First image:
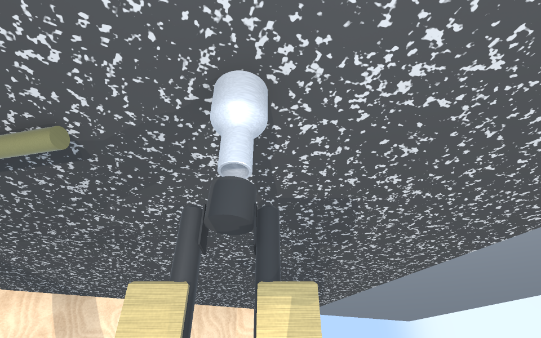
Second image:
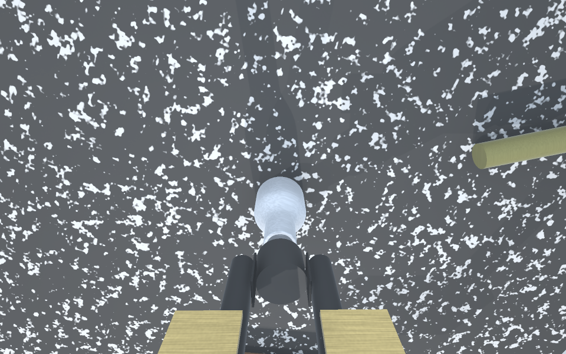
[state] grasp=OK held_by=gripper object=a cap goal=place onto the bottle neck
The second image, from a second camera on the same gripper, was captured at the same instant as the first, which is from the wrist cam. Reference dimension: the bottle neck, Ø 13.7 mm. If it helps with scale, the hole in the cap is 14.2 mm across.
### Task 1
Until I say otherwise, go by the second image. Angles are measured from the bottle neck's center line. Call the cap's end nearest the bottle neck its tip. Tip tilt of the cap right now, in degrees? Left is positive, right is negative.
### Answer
+3°

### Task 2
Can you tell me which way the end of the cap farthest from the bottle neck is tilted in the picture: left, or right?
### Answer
Right

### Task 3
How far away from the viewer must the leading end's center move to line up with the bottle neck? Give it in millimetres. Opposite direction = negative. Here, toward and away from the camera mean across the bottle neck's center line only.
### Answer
0

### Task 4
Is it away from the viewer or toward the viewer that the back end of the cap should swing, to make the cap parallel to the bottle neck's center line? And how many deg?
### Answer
0°
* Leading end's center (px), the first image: (233, 188)
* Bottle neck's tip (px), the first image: (234, 171)
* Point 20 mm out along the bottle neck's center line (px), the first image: (231, 218)
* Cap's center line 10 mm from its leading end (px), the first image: (230, 212)
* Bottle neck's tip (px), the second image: (280, 246)
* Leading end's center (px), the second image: (279, 257)
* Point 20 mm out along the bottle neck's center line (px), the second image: (280, 278)
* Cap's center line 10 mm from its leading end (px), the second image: (281, 274)
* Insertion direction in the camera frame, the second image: [-0.01, -0.36, 0.93]
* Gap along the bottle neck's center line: 8 mm
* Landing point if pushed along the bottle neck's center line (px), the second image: (279, 246)
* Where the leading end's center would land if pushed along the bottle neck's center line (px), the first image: (235, 171)

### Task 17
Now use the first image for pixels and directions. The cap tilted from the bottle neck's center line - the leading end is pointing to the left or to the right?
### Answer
Right

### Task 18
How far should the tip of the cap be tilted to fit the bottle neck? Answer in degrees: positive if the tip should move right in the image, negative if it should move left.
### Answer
-3°
